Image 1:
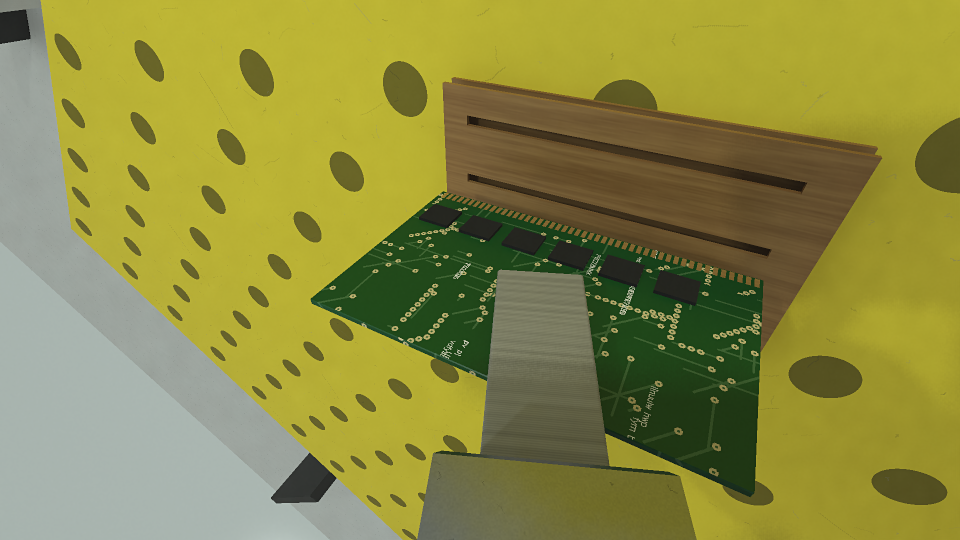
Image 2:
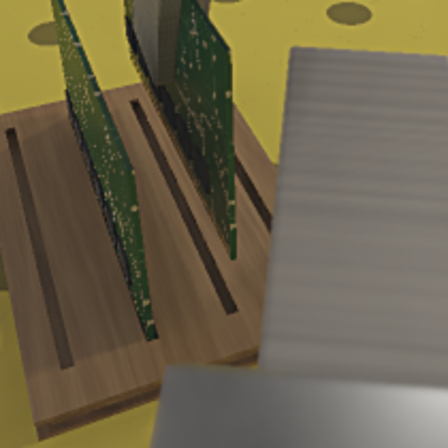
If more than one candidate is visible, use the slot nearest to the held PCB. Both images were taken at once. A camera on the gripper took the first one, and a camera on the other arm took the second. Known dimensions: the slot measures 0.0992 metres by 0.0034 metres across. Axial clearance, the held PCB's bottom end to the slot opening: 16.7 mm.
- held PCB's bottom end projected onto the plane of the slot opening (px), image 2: [178, 185]
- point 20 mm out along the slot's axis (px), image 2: [170, 139]
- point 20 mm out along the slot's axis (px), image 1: [581, 242]
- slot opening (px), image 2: [175, 189]
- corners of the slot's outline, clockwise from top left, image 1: [469, 173], [768, 248], [763, 258], [469, 182]
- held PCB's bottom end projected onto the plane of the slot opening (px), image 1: [597, 206]
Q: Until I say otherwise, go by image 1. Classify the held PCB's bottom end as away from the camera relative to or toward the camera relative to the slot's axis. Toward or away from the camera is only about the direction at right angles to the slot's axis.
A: toward
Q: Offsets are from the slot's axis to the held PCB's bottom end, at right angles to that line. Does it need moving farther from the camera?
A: Yes.
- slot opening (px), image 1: [600, 211]
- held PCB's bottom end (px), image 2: [175, 143]
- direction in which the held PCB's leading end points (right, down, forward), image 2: [0.00, 0.82, 0.58]
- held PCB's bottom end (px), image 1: [581, 231]
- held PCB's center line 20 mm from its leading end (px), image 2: [170, 88]
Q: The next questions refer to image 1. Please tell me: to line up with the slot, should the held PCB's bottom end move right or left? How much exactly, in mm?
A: right, 1.6 mm
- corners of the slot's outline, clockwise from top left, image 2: [129, 101], [138, 99], [237, 308], [225, 312]
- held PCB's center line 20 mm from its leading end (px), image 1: [558, 268]
